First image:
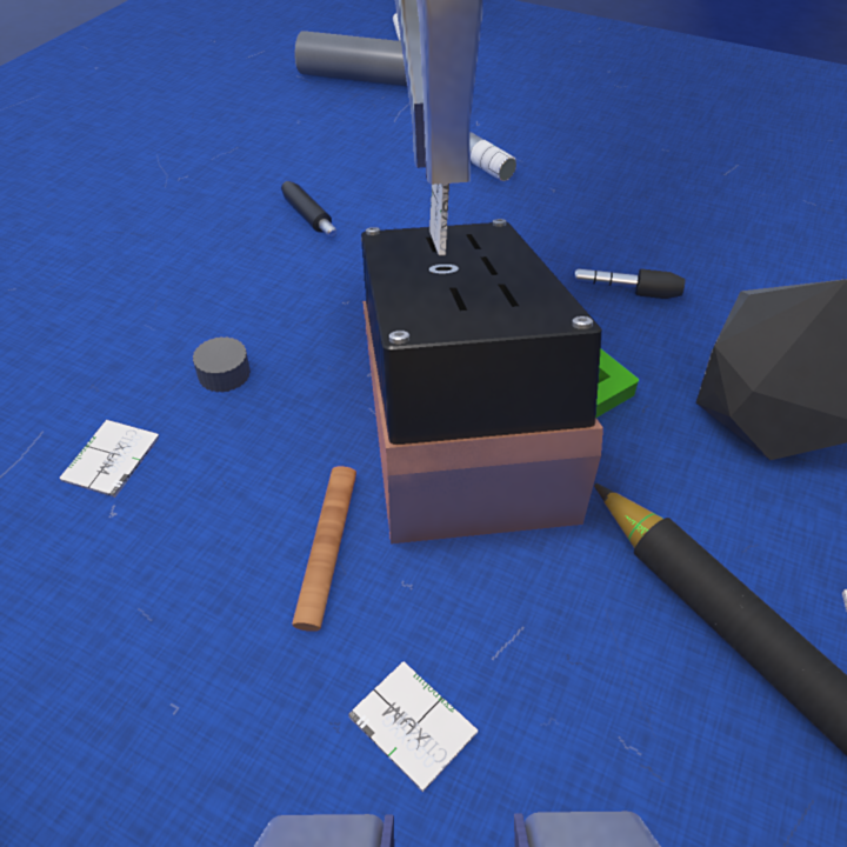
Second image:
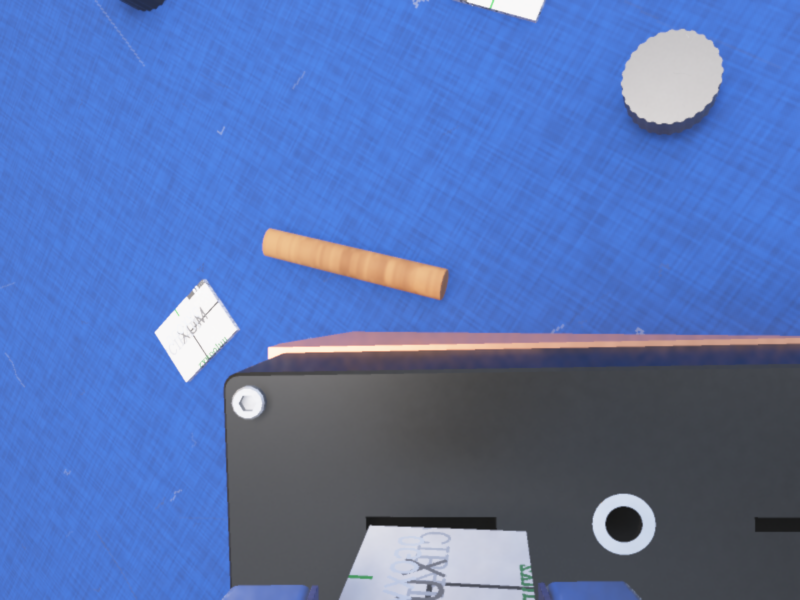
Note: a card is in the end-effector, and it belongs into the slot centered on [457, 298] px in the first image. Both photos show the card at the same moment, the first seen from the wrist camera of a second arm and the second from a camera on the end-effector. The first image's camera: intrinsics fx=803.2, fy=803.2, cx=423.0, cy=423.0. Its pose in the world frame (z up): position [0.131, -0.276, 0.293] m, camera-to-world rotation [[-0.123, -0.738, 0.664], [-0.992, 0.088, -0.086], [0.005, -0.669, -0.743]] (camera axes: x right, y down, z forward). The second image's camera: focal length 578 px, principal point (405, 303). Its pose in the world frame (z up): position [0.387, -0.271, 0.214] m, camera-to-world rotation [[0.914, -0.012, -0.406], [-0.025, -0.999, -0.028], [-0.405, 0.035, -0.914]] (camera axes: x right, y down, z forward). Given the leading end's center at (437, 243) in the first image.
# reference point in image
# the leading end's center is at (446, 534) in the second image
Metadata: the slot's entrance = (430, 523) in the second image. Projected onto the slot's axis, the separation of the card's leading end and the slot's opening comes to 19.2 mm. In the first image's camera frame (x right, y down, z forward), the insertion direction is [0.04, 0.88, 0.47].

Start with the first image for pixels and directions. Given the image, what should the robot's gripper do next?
Tilt the card's rear end 5° left and 4° farther from the camera, pivoting on its leading end. Shift the card 6.7 mm right and 2.1 mm closer to the camera. Then slide it straight in.
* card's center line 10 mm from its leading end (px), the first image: (438, 213)
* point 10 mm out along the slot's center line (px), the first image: (457, 270)
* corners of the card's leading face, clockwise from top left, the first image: (429, 231), (435, 231), (445, 255), (438, 255)
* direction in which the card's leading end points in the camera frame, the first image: [-0.04, 0.85, 0.53]
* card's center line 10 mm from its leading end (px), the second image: (441, 570)
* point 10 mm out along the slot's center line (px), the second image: (429, 547)
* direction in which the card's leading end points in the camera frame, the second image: [0.14, -0.10, 0.98]
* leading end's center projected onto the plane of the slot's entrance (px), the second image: (446, 490)
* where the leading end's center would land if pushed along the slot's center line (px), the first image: (438, 297)
